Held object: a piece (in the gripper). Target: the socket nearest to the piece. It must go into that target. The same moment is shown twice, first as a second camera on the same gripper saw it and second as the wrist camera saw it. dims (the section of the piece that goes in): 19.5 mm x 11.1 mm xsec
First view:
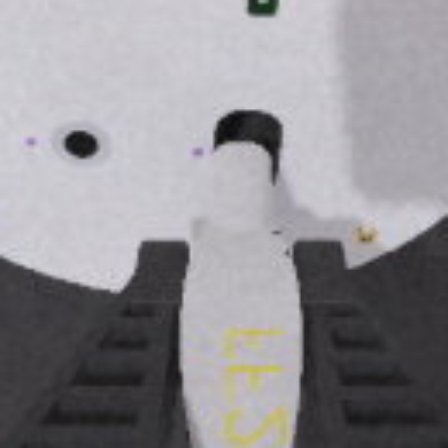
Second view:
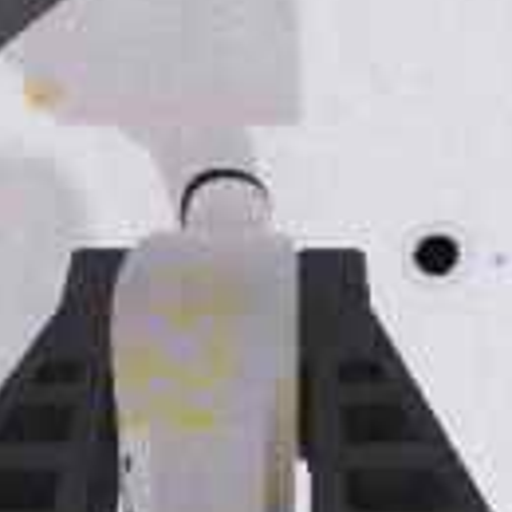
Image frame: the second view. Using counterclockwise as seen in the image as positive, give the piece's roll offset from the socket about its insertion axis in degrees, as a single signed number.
4
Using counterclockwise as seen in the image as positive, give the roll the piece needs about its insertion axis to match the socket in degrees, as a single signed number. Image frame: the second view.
-4
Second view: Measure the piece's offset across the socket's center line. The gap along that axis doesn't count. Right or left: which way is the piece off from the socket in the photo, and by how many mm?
Right, 0.9 mm
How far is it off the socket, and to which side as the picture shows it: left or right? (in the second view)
0.9 mm to the right
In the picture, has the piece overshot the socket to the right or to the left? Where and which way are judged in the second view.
It has overshot to the right.
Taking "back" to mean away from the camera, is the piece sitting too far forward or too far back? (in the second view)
too far forward
